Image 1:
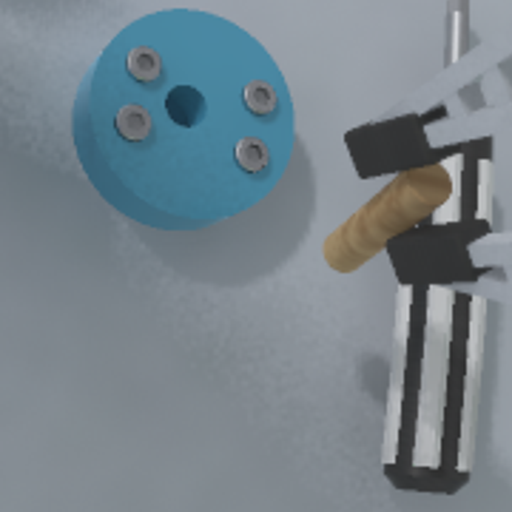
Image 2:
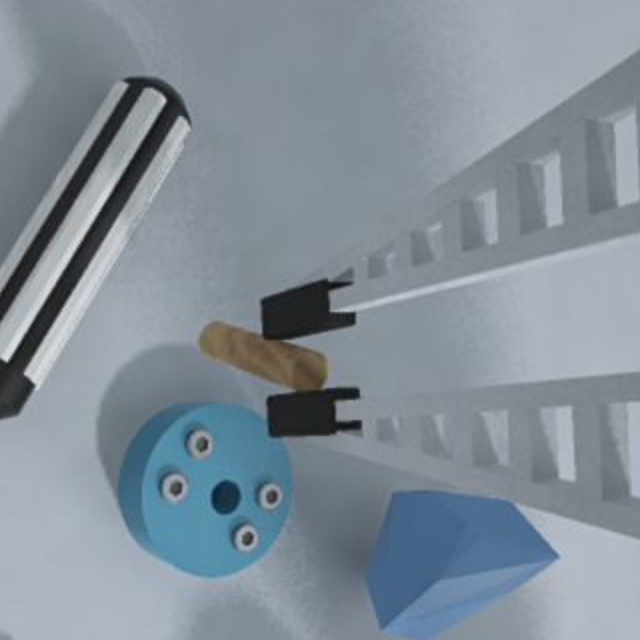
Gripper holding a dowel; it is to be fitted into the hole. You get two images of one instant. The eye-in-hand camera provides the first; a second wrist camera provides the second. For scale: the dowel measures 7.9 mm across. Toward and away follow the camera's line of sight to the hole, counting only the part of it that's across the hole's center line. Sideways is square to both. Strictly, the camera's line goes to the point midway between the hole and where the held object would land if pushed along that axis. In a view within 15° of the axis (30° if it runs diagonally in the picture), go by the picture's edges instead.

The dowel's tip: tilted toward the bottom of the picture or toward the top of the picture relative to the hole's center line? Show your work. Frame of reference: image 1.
Tip at [342, 252]
30 mm back along its center line: [420, 188]
If it were straight, that would be at [438, 223]
The difference has a component of 38.5 px toward the top of the picture
At about 6.42 px/mm, that's 38.5 / 6.42 = 6.0 mm
Its tail end leans asin(6.0 / 30) = 12° that way, so its tip points toward the bottom of the picture
Answer: Down
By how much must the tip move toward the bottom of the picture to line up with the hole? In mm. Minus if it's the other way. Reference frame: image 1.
-37.1
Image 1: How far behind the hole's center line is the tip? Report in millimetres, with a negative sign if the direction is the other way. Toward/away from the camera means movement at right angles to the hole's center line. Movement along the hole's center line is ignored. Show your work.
Image 1: tip at [342, 252], hole at [186, 105]
Image 2: tip at [215, 340], hole at [225, 497]
Let g be the gap along the axis, d the offset away from image 1's camera, and s the offset downward in image 1
s ≈ 37.1 mm
In image 1 it looks 5.8 mm out along the axis: 0.46 g + 0.87 d - 0.19 s = 5.8
In image 2 it looks -10.9 mm out along the axis: 0.55 g - 0.78 d - 0.3 s = -10.9
Solving: g = 12.2 mm, d = 8.3 mm
Answer: 8.3
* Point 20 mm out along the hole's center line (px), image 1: [228, 72]
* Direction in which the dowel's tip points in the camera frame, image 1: [-0.28, 0.28, 0.92]
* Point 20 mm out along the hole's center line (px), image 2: [275, 511]
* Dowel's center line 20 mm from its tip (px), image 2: [268, 358]
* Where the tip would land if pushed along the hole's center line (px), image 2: [187, 341]
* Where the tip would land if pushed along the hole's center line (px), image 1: [311, 261]
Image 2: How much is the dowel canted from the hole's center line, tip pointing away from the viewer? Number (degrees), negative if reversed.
-2
